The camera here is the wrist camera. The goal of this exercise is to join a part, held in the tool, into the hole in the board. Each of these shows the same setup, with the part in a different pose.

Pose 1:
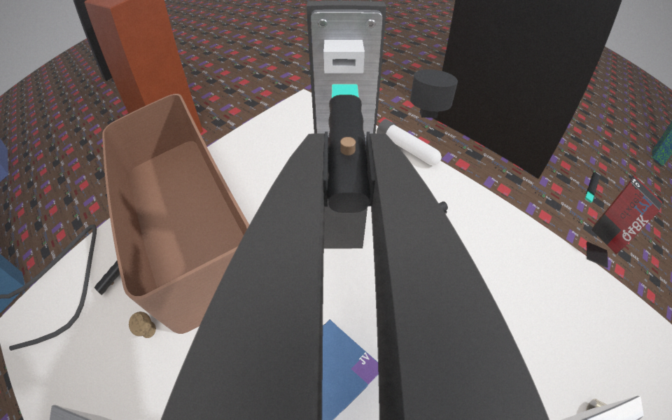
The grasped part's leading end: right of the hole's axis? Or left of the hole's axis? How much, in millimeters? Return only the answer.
0 mm

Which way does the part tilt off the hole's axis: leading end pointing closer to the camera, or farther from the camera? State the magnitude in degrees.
0°

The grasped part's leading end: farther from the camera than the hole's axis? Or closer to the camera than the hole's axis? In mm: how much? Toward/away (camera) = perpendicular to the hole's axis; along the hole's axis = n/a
2 mm farther

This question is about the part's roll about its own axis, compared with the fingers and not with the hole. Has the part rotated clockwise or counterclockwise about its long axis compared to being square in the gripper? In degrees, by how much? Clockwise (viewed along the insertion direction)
0°

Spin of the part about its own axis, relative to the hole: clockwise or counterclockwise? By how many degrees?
0°

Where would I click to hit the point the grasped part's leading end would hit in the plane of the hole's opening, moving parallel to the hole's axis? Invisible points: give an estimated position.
[343, 67]

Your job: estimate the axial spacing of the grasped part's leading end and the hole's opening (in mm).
19

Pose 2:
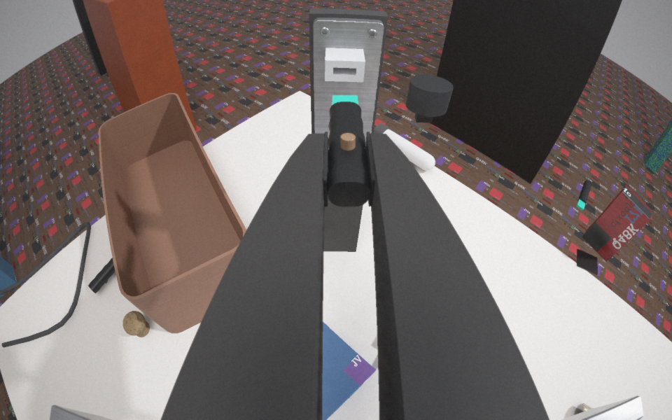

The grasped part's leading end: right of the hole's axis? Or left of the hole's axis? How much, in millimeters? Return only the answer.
0 mm

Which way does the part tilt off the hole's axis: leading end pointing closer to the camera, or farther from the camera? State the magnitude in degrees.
8° farther

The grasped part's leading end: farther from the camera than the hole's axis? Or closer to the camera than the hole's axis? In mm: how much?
3 mm farther

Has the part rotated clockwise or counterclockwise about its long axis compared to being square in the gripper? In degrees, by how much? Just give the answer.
0°

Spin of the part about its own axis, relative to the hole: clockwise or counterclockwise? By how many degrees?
2° counterclockwise

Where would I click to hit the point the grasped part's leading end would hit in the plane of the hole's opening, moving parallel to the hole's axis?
[343, 77]

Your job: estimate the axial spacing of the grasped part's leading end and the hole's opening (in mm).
19

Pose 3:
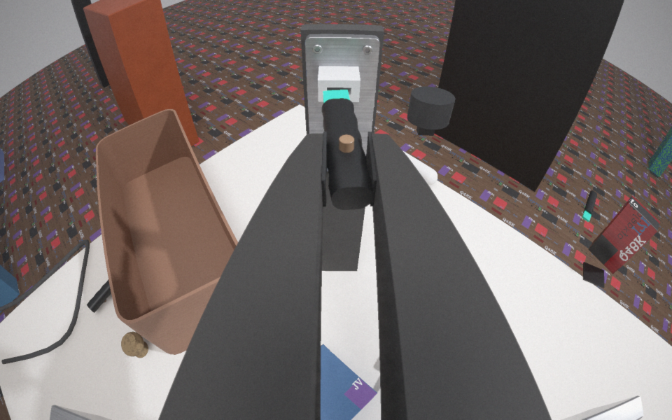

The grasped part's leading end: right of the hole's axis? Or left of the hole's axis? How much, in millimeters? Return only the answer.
2 mm left

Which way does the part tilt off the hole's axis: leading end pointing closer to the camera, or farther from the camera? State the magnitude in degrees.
3° farther

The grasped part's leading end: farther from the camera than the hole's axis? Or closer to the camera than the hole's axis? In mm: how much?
2 mm closer

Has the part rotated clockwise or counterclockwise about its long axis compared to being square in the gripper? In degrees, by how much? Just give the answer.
0°

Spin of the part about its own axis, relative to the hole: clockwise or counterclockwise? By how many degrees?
1° counterclockwise

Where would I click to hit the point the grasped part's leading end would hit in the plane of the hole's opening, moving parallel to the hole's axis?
[335, 86]

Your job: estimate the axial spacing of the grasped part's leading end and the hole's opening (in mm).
6

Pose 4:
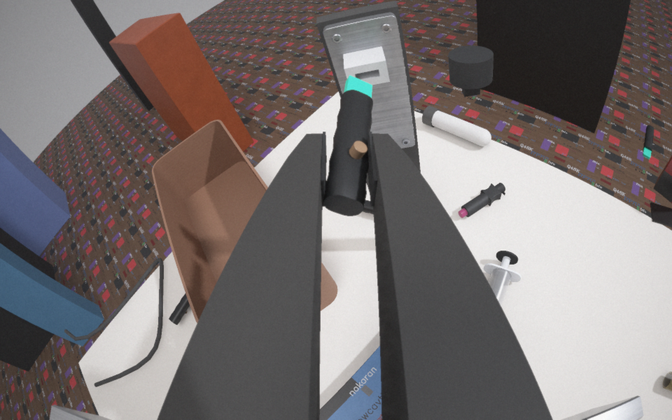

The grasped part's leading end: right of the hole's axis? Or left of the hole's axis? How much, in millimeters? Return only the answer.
4 mm left

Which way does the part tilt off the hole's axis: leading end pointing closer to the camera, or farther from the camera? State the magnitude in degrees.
1° closer

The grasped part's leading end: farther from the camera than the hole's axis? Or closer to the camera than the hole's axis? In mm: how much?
3 mm closer

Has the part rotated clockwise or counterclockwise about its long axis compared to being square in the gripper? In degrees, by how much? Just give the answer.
23° clockwise

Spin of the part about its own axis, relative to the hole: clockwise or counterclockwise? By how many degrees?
38° clockwise

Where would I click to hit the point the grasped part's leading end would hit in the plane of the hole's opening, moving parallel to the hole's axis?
[357, 71]

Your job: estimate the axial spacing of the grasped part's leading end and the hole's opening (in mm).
10

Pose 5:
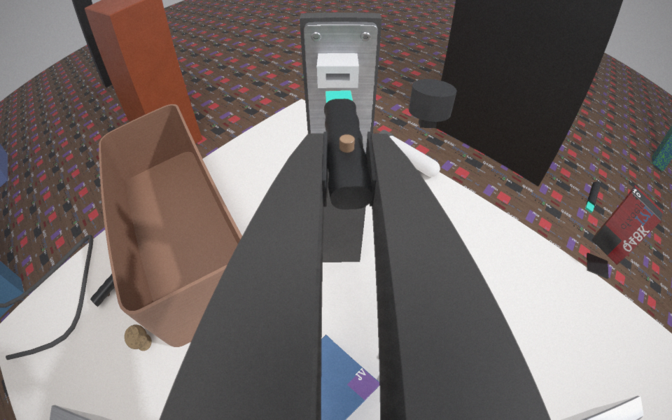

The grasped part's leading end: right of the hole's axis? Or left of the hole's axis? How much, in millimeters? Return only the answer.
0 mm

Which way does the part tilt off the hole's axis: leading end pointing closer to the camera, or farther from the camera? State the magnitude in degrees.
3° farther

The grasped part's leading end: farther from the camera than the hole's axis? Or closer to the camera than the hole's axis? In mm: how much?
2 mm farther

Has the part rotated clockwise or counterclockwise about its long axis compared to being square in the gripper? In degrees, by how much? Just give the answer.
0°

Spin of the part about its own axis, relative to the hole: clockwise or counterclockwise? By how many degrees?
0°

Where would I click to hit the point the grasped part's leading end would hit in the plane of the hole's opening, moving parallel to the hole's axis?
[338, 81]

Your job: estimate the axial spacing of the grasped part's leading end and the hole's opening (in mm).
11

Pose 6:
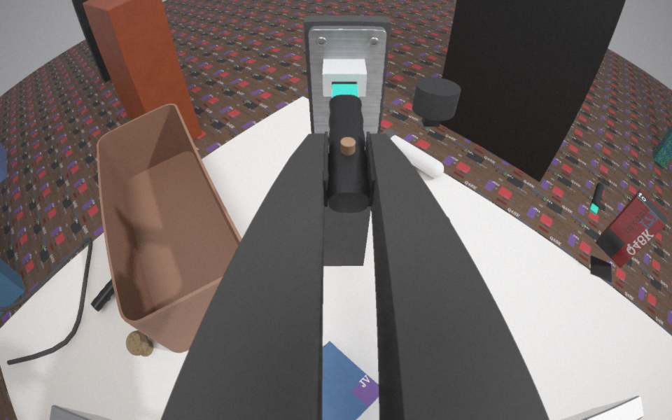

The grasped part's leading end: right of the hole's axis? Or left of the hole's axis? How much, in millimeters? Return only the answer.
0 mm

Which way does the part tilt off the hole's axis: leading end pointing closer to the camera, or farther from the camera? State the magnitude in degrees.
0°

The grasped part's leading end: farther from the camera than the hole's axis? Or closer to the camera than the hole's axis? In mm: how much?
0 mm

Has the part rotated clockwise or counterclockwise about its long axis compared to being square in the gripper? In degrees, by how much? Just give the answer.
0°

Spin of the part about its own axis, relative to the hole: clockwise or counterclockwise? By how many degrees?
0°

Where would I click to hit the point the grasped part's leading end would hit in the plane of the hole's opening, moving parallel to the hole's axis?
[344, 85]

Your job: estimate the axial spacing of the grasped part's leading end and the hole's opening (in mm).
2

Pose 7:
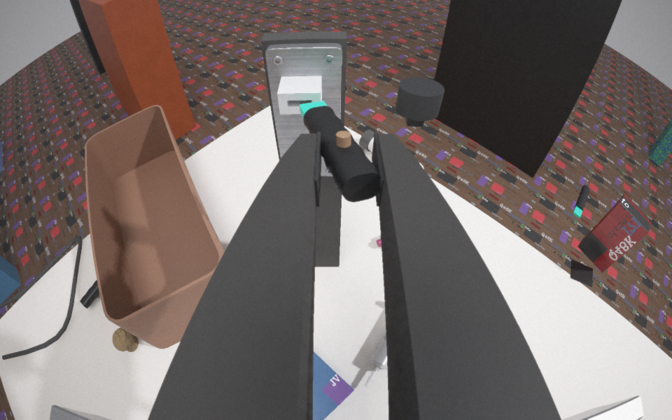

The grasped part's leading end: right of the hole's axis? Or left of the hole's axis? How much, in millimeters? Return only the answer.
5 mm right

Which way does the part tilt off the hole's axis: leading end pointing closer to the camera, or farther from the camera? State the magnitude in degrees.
16° farther

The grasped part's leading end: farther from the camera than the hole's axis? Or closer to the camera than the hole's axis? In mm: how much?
1 mm closer

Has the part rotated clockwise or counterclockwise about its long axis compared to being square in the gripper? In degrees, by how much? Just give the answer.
2° counterclockwise

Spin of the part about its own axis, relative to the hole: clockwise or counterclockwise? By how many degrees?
1° counterclockwise

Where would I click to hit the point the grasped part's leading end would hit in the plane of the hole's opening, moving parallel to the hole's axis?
[311, 103]

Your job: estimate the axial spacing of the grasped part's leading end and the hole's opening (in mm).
2
